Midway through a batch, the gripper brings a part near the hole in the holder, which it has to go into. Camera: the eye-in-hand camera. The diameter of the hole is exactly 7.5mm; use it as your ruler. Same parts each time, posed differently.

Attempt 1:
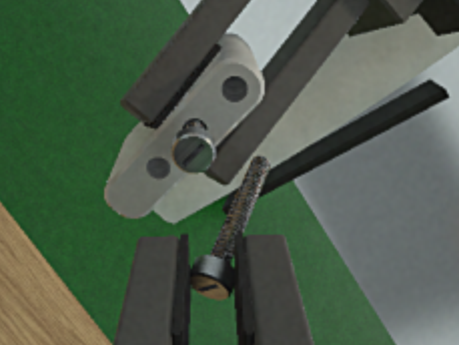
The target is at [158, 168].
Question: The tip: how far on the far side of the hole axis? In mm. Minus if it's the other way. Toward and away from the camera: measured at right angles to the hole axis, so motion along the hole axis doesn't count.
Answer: -2.4
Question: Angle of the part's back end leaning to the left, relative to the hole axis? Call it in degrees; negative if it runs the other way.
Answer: 22
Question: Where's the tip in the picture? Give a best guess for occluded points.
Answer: [261, 162]
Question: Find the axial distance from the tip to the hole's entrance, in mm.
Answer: 1.5 mm

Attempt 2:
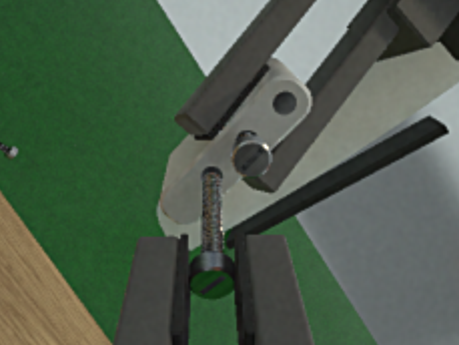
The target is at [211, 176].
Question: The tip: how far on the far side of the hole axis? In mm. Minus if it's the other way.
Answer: -1.4
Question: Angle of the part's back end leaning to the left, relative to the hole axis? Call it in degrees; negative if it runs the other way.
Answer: 1
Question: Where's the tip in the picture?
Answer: [212, 179]
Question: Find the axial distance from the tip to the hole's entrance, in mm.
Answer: 5.6 mm

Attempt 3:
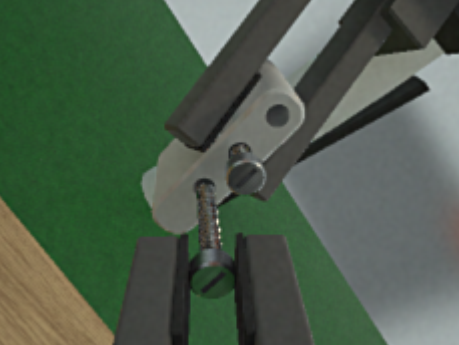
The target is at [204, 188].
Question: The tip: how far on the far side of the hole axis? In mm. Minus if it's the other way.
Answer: -0.5
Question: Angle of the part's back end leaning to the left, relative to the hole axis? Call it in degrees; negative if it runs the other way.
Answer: 0
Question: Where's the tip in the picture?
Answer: [205, 190]
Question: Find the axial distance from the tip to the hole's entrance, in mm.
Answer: 2.8 mm

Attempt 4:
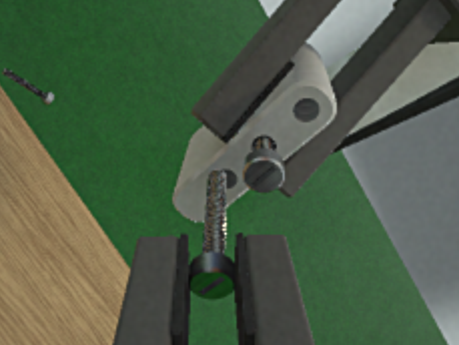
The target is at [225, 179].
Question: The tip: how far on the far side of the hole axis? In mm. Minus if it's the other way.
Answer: -0.9
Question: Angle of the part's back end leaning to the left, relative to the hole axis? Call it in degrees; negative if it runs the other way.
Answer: -4
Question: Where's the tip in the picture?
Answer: [217, 176]
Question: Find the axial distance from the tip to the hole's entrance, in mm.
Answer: 0.4 mm

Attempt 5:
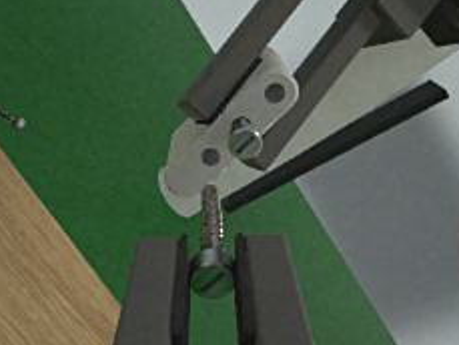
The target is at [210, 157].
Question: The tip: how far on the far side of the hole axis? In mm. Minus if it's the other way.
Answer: 0.0
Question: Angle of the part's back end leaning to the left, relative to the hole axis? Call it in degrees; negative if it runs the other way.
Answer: 0
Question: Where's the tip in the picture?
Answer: [211, 191]
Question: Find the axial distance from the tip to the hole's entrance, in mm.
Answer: 26.6 mm

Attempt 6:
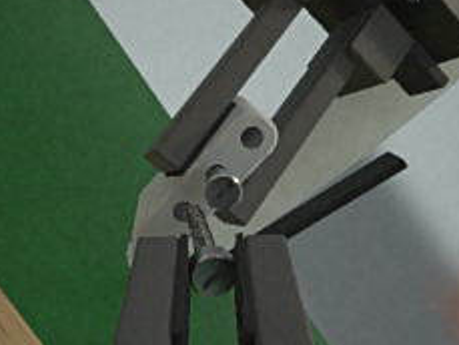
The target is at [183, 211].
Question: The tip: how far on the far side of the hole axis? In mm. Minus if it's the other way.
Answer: -0.2
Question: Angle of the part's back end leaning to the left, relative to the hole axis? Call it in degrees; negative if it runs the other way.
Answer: -3
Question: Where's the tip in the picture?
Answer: [194, 212]
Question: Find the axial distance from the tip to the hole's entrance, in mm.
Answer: 2.0 mm

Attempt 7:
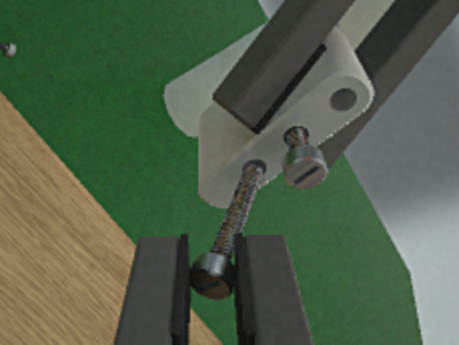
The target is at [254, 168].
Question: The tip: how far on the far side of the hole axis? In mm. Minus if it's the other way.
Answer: -0.1
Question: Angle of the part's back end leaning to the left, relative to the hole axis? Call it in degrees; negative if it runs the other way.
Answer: 19
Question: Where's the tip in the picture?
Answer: [254, 171]
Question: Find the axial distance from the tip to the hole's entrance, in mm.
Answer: 1.5 mm
